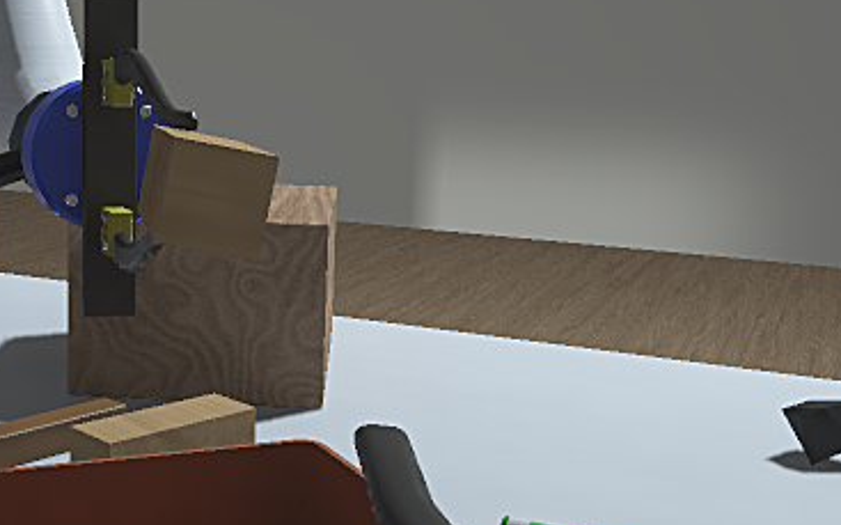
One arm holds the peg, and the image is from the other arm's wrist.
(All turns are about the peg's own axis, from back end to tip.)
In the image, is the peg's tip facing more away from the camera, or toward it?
Toward
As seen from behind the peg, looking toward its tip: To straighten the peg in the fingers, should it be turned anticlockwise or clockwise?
Clockwise
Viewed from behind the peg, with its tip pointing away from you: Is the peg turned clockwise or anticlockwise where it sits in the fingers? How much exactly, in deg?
Anticlockwise, 10°
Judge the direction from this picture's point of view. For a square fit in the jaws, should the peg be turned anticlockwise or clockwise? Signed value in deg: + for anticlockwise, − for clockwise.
+10
